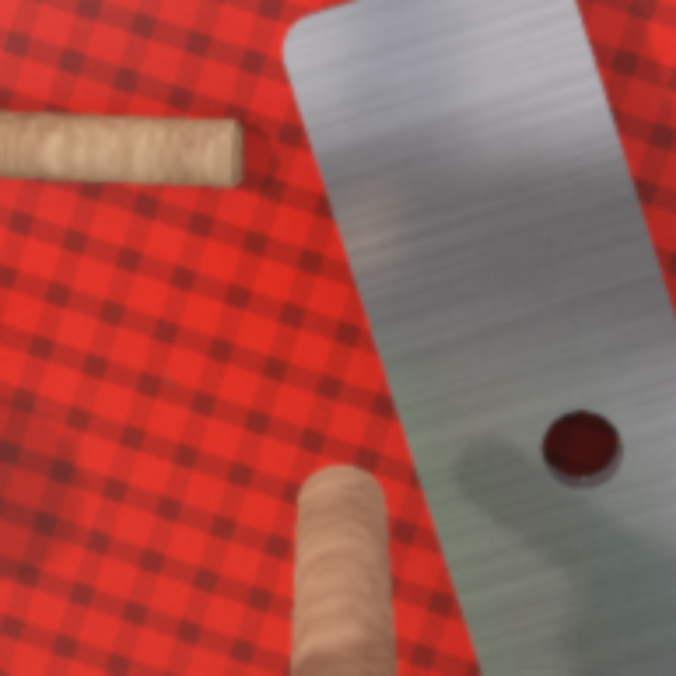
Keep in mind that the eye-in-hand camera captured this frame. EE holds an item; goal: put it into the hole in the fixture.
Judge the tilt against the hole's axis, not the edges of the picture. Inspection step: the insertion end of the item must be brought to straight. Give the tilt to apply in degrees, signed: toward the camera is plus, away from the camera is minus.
-4°

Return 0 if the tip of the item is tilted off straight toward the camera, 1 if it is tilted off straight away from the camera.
0

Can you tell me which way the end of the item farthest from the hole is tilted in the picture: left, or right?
Right

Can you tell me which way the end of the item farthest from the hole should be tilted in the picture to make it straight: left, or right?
Left

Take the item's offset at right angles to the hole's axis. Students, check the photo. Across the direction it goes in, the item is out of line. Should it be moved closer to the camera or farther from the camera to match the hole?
Farther

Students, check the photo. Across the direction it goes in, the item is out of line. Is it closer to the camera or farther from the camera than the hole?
Closer

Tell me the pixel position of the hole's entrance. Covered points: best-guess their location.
(582, 449)

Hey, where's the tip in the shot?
(341, 500)

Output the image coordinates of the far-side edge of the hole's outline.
(587, 489)

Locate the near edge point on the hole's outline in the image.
(577, 410)

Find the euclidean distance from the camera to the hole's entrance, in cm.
18.0 cm

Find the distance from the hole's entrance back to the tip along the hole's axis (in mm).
28.0 mm

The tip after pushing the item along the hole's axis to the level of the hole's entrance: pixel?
(349, 376)
